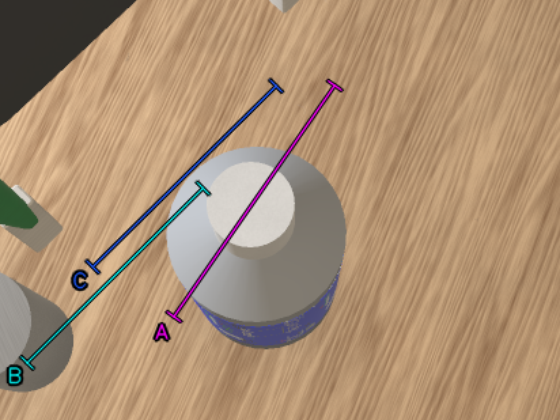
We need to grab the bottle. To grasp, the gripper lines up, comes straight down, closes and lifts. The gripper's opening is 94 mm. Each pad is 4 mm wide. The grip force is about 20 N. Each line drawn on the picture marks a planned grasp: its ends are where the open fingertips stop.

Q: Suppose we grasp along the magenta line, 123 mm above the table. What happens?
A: It's held firmly, and lifts cleanly.
